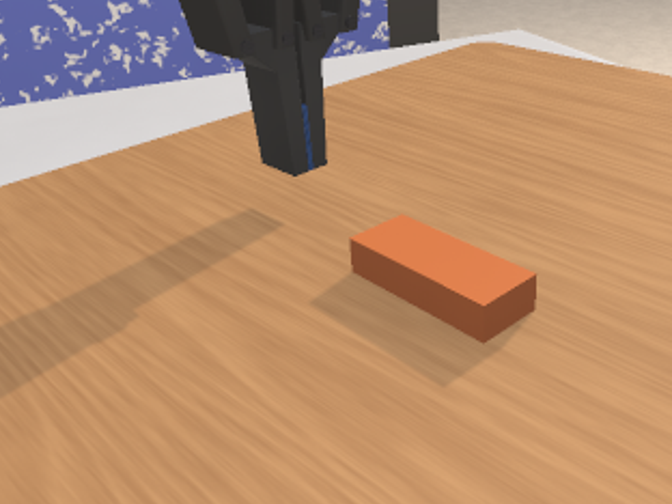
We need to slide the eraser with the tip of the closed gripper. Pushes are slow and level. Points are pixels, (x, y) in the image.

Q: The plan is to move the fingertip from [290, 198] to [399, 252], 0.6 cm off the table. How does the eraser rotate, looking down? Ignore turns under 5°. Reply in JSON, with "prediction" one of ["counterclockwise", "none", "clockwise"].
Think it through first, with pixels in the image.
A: In the image, it goes mostly right.
The center of mass is at [439, 272].
The push's line passes through the center of mass.
Pushing right, through the center of mass, slides it with almost no turn.
Answer: {"prediction": "none"}
